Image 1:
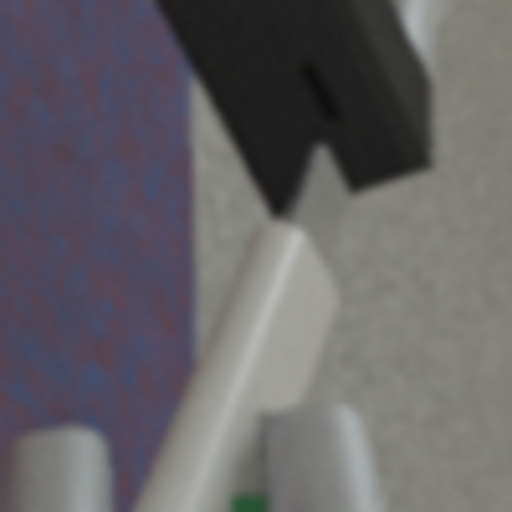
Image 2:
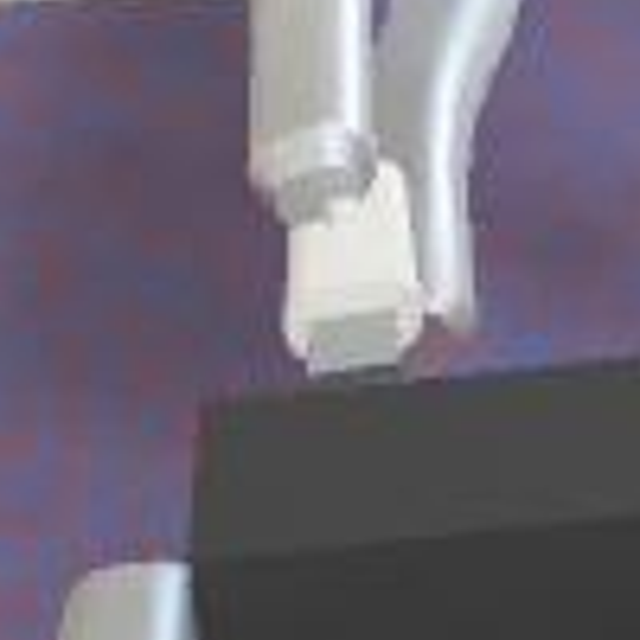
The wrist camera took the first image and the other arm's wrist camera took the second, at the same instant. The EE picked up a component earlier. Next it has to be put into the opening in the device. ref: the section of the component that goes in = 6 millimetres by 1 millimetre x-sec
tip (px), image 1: (332, 171)
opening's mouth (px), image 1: (320, 94)
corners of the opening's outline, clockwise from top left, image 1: (299, 68), (312, 63), (342, 120), (328, 125)
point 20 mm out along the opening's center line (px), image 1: (311, 239)
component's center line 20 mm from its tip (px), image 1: (262, 351)
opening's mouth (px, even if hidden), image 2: (400, 448)
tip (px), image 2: (355, 375)
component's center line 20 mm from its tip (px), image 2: (351, 283)
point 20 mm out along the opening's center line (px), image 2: (391, 270)
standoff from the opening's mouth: 8 mm
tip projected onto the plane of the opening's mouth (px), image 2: (357, 450)
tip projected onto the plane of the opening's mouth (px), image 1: (335, 118)
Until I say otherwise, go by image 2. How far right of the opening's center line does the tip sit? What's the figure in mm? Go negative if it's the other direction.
-3
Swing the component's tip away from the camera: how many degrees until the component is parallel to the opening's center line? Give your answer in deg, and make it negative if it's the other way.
15
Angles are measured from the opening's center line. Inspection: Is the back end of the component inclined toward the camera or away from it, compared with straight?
The back end is inclined 15° away from the camera.
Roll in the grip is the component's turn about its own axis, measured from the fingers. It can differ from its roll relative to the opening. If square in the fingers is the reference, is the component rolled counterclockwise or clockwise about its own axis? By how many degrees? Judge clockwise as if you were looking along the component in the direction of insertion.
21° counterclockwise
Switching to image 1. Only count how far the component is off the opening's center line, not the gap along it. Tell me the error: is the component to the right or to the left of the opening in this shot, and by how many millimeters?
To the right, 1 millimeter
